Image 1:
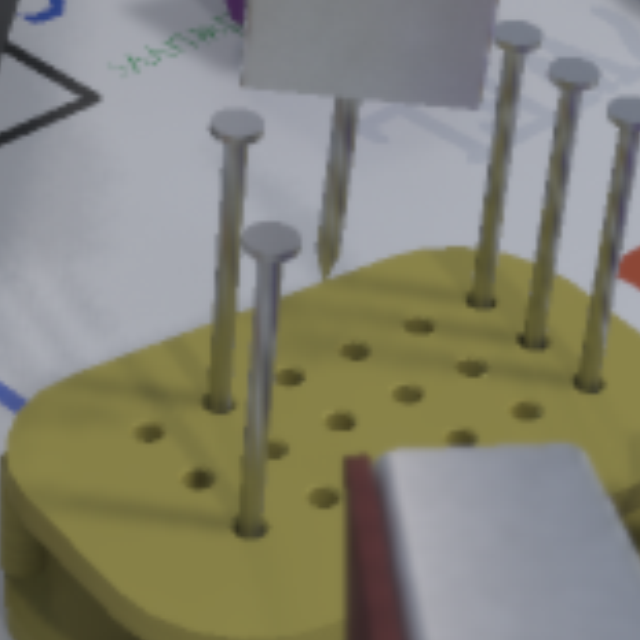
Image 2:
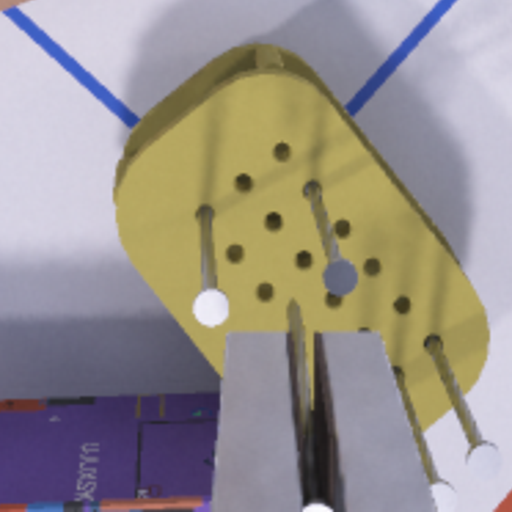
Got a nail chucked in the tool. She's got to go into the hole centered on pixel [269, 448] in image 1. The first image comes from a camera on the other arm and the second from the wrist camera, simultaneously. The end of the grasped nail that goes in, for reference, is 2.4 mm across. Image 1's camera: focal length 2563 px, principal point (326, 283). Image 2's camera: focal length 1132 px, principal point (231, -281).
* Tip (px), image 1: (324, 280)
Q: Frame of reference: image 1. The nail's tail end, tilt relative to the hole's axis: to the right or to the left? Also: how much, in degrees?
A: Right, 2°
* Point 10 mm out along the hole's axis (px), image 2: (279, 245)
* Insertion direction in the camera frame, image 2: [-0.05, 0.03, 1.00]
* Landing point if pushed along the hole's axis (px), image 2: (280, 244)
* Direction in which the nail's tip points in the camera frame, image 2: [0.00, 0.00, 1.00]
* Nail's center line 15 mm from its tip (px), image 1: (340, 157)
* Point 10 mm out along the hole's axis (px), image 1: (275, 370)
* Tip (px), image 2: (292, 299)
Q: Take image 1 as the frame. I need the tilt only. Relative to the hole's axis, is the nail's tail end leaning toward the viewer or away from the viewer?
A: Toward
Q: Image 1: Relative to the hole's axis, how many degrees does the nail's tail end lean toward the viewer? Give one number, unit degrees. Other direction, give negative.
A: 3
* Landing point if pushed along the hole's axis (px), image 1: (309, 443)
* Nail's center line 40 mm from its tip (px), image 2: (309, 457)
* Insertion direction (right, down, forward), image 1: [-0.08, 0.82, 0.57]
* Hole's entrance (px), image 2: (274, 221)
